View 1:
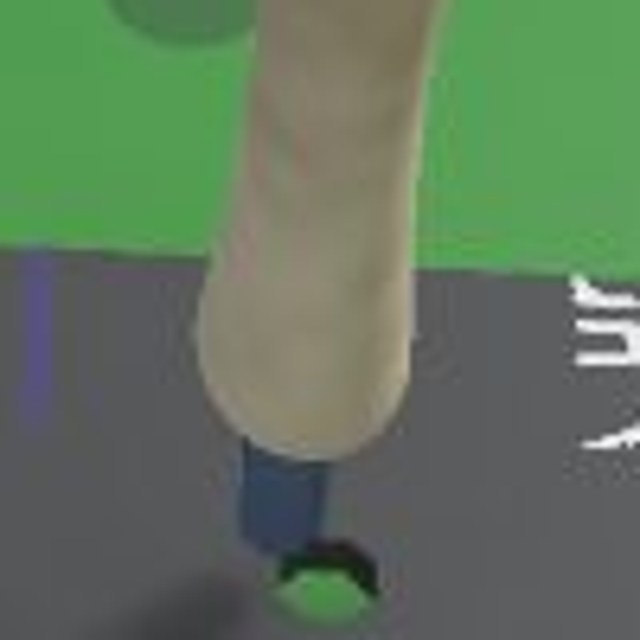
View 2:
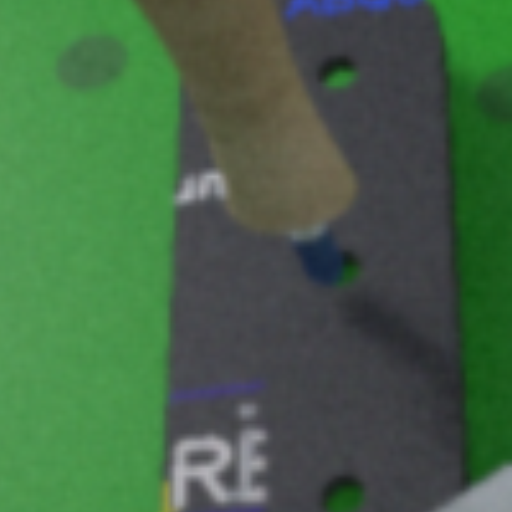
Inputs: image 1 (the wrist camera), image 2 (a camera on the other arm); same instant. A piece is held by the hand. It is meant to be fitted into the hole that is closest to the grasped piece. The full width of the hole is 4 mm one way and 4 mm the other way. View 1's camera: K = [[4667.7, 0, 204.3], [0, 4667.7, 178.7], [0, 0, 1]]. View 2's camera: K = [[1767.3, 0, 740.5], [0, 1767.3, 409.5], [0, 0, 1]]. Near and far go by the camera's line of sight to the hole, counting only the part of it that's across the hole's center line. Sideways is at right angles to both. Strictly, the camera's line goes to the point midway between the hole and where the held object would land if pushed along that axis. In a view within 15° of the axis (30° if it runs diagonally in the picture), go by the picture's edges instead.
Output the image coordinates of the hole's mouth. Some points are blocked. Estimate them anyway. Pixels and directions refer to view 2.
(340, 268)
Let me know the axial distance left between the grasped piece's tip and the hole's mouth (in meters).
0.0022 m
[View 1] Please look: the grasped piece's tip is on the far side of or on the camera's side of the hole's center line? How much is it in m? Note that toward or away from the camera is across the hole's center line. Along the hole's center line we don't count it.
far side, 0.0004 m
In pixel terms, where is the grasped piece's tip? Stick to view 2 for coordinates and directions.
(328, 275)
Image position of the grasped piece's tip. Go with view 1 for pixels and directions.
(277, 532)
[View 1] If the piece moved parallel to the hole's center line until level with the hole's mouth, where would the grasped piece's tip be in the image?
(273, 562)
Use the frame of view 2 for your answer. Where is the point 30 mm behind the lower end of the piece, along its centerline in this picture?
(240, 75)
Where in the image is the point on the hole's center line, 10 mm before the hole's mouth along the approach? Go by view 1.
(349, 436)
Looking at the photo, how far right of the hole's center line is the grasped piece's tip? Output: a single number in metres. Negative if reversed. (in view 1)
-0.0024
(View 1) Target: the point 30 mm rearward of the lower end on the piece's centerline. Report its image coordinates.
(341, 62)
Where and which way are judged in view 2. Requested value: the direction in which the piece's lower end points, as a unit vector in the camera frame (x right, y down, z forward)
[0.04, 0.49, 0.87]
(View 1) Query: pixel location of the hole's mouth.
(327, 577)
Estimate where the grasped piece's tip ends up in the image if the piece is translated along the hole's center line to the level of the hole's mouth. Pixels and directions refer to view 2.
(334, 288)
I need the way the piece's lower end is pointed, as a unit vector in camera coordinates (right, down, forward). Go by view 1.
[-0.07, 0.63, 0.77]
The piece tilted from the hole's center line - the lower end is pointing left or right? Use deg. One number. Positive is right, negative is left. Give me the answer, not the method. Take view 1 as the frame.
0
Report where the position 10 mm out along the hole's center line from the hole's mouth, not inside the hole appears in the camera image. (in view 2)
(314, 209)
